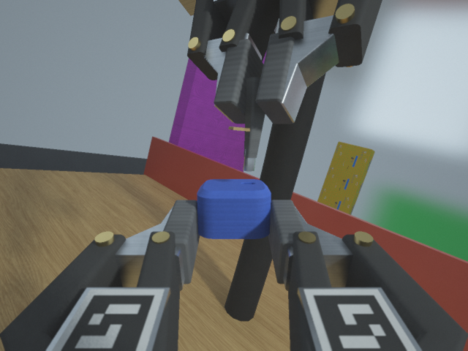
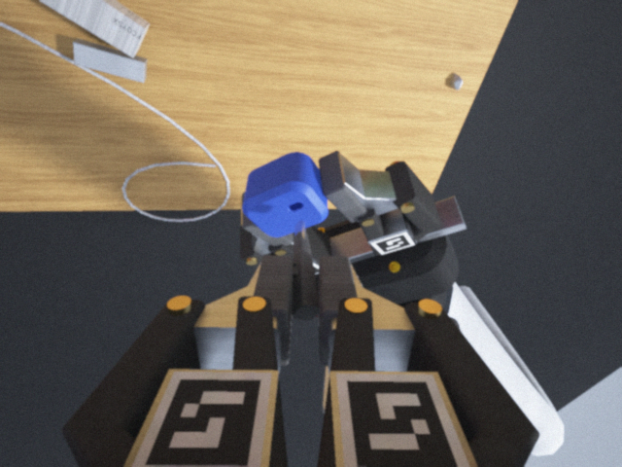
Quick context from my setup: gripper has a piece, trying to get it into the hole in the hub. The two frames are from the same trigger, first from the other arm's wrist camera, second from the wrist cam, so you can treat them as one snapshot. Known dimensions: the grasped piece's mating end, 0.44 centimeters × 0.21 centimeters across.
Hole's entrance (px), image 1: (248, 183)
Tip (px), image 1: (248, 170)
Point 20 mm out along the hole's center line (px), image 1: (248, 127)
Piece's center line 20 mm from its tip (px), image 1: (255, 112)
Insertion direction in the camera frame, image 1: [0.00, 0.98, 0.21]
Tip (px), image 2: (299, 224)
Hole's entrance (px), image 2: (295, 207)
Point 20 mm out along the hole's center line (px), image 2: (293, 259)
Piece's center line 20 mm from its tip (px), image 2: (304, 278)
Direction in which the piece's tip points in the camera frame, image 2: [-0.08, -0.75, 0.66]
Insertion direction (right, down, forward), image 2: [0.00, -0.78, 0.63]
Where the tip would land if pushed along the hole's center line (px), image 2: (299, 212)
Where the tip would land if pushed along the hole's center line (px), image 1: (248, 184)

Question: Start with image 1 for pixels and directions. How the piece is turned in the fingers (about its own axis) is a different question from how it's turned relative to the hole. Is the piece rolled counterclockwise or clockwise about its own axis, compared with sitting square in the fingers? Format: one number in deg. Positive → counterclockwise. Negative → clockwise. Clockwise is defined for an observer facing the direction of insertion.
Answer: -28

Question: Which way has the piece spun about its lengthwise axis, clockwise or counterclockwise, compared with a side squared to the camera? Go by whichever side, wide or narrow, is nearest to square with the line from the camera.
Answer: Counterclockwise

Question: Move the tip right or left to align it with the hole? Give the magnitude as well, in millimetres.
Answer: 0 mm

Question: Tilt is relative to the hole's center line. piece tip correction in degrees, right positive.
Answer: 6

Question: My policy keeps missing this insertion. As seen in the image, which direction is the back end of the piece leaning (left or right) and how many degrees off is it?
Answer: Right, 6 degrees

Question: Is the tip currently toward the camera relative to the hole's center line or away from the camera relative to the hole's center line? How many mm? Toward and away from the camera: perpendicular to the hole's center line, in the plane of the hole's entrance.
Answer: Toward, 3 mm

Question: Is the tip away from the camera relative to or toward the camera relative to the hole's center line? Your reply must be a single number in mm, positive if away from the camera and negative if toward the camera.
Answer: -3

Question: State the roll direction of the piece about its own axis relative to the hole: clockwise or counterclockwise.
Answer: Counterclockwise

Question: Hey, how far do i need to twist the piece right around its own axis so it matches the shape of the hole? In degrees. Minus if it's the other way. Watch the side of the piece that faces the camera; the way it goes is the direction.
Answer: -31

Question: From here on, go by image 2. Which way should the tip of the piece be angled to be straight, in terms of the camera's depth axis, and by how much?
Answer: Toward the camera, 3°
